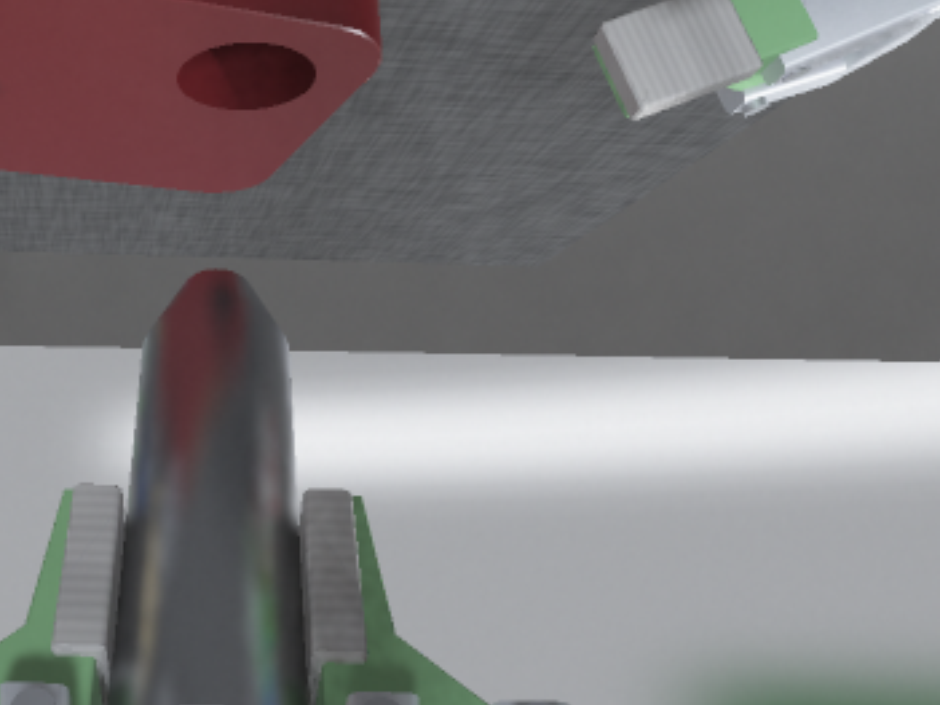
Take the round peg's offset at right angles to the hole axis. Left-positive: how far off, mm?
5.3 mm

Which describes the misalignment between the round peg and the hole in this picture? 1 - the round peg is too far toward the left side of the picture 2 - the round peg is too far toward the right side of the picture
1

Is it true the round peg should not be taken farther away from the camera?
Yes

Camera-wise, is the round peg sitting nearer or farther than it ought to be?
farther

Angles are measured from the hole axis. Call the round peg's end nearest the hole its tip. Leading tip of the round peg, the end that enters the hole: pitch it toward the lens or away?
Toward the lens
